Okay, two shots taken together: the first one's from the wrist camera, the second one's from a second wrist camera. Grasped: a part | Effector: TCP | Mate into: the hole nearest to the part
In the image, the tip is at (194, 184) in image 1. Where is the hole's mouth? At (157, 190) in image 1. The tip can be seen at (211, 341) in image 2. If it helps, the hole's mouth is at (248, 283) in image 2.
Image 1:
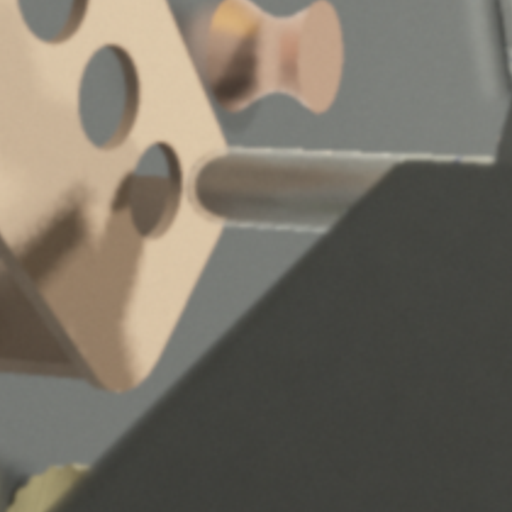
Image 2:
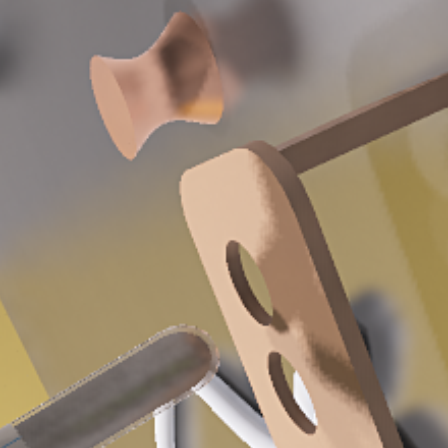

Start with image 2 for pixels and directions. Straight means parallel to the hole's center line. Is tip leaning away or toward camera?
away

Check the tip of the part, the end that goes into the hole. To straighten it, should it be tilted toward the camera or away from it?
Toward the camera

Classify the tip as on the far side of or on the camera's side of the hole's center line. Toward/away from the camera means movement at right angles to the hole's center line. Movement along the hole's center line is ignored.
Camera's side

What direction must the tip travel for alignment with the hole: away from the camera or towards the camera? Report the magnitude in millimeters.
Away, 2 mm

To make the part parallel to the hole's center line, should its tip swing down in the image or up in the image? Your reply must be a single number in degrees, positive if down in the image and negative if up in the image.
7.8

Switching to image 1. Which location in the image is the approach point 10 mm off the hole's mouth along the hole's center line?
(238, 195)

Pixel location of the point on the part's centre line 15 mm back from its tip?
(314, 190)

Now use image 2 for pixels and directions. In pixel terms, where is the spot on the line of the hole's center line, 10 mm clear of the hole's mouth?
(170, 317)

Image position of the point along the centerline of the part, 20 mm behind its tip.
(69, 427)

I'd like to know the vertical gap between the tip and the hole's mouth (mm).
7 mm

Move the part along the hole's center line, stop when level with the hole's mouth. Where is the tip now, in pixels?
(268, 317)

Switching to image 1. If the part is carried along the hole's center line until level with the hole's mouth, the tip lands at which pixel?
(134, 181)

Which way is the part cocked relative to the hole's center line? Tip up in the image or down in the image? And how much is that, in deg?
0.0°
